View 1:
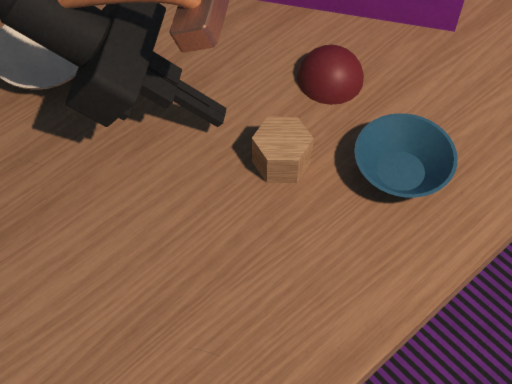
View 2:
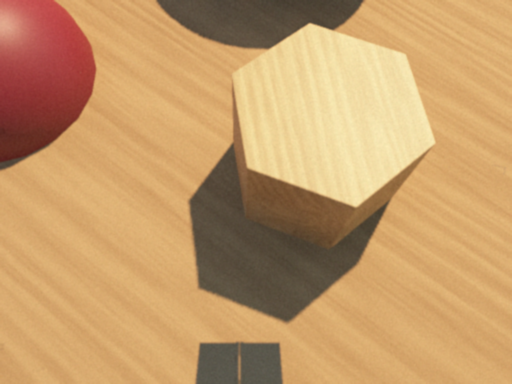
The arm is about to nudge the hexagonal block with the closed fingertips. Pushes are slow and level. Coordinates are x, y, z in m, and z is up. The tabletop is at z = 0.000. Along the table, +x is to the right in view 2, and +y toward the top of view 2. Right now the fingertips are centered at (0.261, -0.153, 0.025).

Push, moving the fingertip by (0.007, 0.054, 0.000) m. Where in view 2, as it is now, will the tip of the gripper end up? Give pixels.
(266, 155)

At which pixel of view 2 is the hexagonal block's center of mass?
(319, 142)

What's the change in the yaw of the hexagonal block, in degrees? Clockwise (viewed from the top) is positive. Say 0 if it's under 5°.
11

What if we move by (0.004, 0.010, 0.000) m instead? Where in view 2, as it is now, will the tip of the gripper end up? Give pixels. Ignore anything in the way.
(256, 312)
